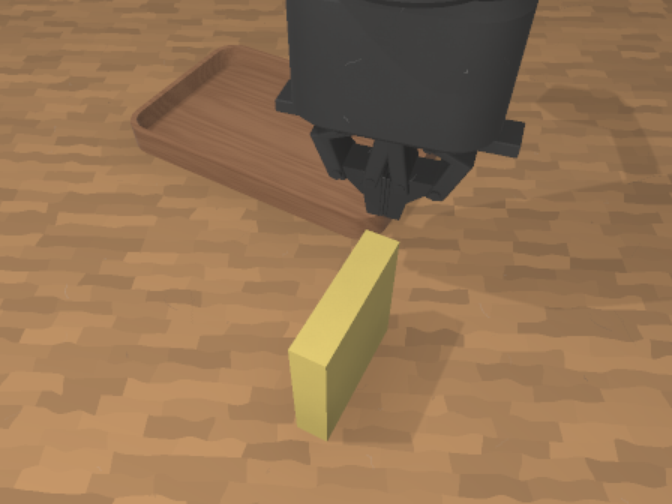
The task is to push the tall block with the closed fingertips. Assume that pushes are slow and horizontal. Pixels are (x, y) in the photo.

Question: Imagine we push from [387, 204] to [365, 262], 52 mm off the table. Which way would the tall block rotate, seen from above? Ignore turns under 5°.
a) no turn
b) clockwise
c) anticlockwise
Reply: a

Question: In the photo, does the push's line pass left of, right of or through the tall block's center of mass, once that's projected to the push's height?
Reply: Through it

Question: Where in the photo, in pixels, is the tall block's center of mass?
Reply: [346, 338]

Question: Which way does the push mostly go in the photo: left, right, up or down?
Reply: down
